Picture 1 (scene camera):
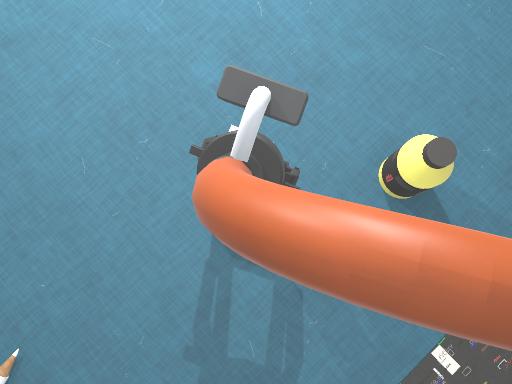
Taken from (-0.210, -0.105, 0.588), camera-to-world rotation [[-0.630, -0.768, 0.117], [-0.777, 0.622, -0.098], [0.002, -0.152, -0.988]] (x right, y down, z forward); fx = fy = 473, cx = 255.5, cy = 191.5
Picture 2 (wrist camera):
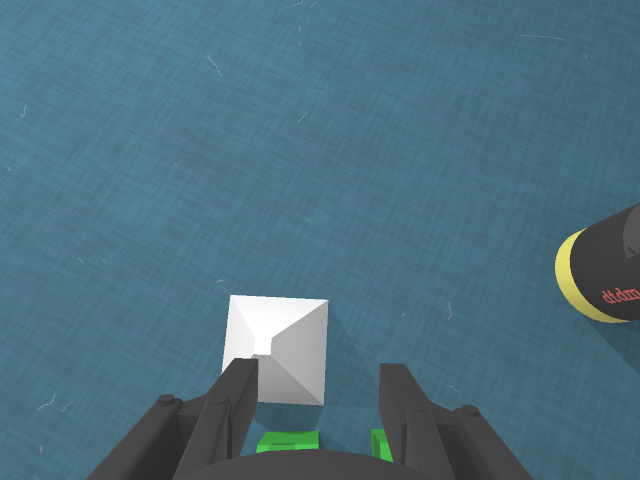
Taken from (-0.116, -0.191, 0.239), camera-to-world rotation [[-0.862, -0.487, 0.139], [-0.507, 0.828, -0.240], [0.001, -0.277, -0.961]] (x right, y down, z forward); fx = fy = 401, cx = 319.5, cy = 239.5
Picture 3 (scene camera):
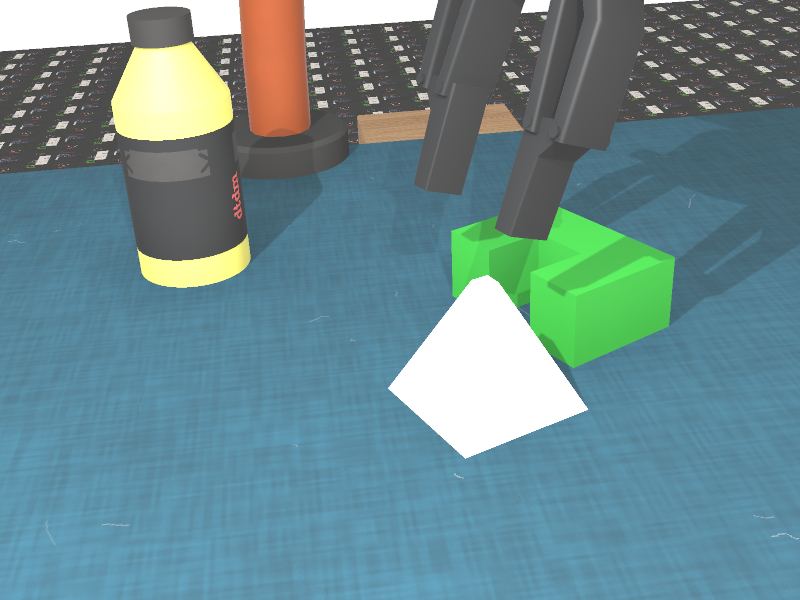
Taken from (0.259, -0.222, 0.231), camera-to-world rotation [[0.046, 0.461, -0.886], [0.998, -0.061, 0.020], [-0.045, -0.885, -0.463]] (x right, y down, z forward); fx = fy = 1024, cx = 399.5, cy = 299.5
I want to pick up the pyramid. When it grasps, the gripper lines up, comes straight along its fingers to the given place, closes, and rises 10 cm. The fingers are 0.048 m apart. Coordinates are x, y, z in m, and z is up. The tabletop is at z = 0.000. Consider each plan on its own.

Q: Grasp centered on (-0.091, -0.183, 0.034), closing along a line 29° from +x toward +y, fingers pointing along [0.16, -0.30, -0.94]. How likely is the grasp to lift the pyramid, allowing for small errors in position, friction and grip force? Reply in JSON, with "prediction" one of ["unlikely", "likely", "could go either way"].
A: {"prediction": "could go either way"}

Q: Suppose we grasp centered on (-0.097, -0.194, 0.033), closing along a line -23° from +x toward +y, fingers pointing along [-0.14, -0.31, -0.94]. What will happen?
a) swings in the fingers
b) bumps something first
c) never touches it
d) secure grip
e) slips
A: e
